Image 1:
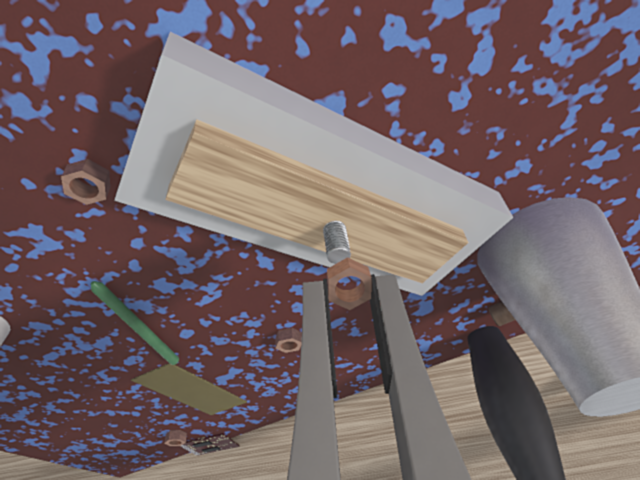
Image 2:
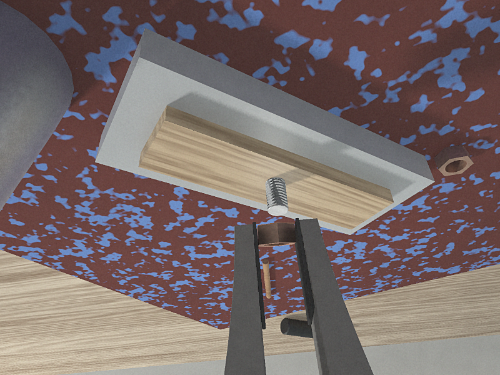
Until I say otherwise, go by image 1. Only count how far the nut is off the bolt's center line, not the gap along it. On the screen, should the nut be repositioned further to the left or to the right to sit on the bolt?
It should be repositioned further to the left.
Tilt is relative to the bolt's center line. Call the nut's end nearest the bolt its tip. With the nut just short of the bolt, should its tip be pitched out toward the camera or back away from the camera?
Out toward the camera
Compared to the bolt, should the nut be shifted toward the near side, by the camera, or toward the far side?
Toward the near side, 2.2 mm.
